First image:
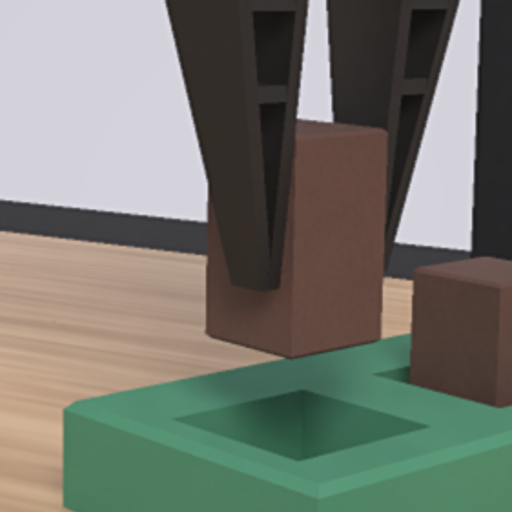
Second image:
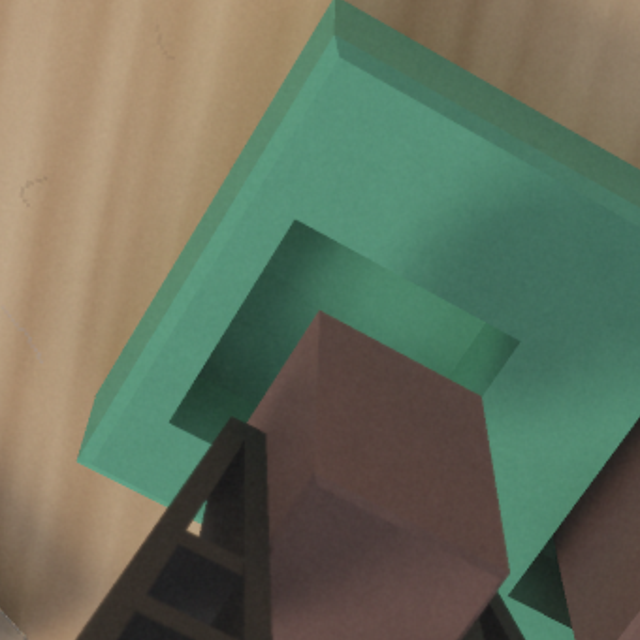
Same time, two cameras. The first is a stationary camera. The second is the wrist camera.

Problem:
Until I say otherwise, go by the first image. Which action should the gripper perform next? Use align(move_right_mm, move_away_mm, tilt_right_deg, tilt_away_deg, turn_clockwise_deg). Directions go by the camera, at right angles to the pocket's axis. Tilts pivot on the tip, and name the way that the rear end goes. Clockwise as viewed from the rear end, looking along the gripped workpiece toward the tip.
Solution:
align(1.2, -1.3, 0, 0, 0)
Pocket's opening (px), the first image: (301, 422)
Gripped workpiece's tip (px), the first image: (293, 340)
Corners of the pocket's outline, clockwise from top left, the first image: (170, 418), (303, 389), (432, 426), (298, 461)
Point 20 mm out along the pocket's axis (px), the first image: (304, 263)
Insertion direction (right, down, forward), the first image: [-0.02, 0.99, 0.15]
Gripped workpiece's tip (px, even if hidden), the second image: (353, 422)
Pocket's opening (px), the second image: (342, 382)
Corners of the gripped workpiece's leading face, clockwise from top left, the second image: (321, 314), (472, 395), (382, 525), (235, 449)
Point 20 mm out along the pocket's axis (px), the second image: (342, 501)
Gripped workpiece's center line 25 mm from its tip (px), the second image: (354, 597)
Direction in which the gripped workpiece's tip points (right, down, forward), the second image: [0.01, -0.36, 0.93]
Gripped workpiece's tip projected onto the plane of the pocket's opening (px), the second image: (352, 367)
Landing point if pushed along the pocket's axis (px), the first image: (291, 419)
